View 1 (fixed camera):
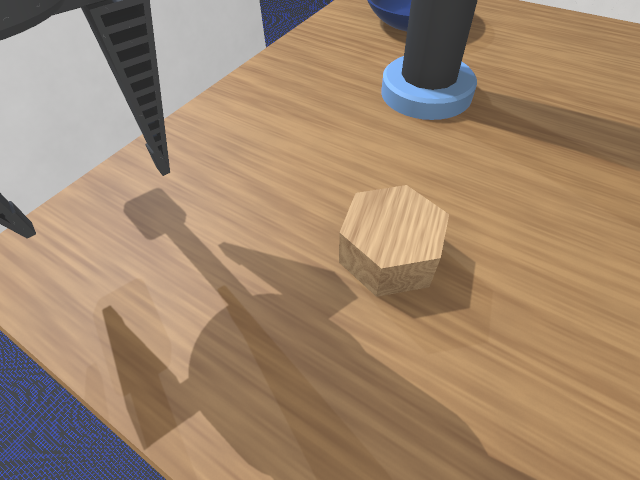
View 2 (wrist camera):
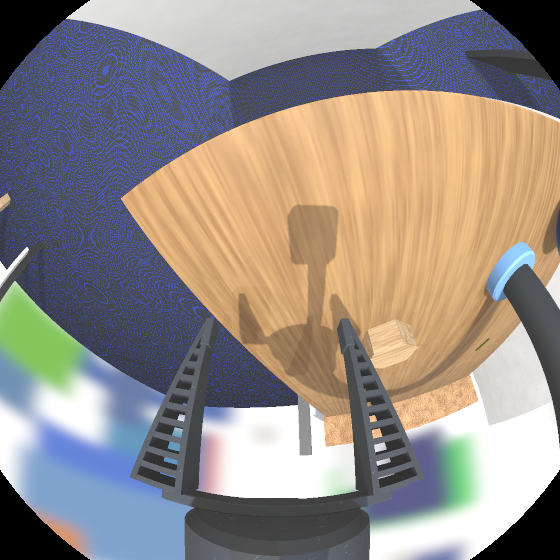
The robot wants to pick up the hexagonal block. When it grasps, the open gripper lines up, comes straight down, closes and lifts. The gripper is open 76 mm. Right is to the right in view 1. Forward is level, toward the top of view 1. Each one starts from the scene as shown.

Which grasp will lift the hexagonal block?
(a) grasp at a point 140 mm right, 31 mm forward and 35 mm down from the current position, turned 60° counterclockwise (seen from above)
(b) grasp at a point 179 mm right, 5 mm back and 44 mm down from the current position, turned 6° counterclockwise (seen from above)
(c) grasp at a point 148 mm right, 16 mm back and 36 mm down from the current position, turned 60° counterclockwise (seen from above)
(b)

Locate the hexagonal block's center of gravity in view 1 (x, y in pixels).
(391, 239)
